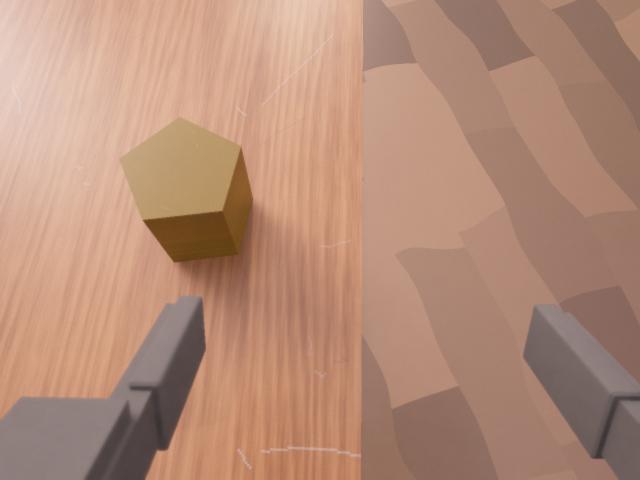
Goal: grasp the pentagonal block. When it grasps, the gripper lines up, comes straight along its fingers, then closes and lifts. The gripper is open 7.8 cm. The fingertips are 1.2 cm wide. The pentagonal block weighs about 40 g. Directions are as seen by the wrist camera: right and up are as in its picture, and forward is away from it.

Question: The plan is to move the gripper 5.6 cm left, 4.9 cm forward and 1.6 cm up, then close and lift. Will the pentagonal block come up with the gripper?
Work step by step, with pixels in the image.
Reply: Open fingertips: [76, 251] and [302, 257]
Their height above the table: 2.5 cm
Way in: clear.
Between the pads: nothing. They close 0.3 cm to the side of it.
Answer: No
